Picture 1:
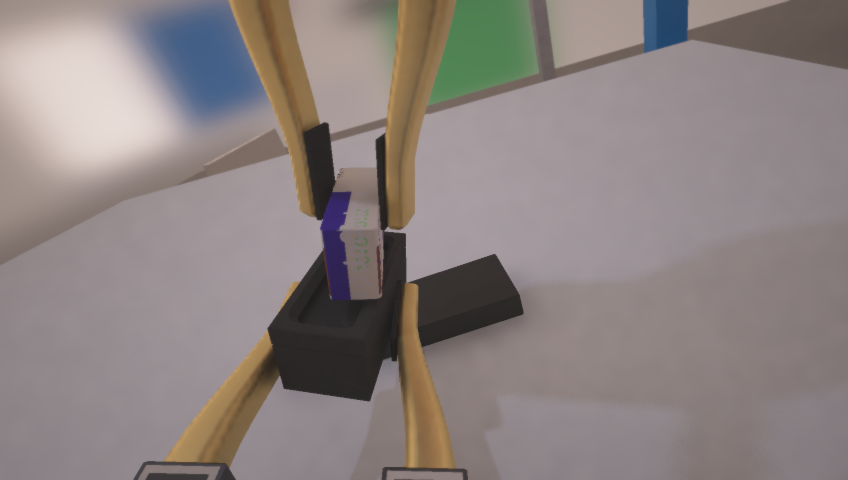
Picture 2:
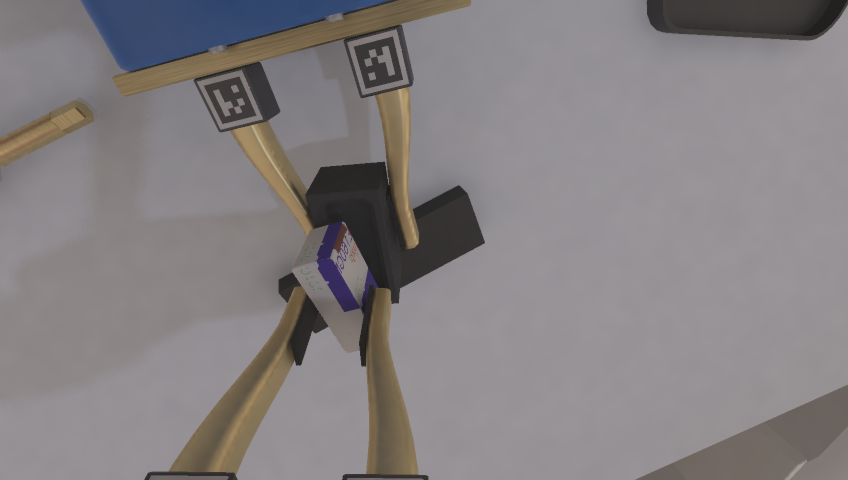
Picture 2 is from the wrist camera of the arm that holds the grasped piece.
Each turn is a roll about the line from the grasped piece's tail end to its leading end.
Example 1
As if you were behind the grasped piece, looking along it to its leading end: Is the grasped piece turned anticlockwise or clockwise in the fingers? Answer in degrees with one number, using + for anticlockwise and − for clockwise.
+19.5
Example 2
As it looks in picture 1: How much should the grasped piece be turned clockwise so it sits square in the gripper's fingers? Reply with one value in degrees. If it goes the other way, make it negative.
+19.5
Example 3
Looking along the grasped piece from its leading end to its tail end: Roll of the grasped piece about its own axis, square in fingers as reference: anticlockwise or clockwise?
clockwise
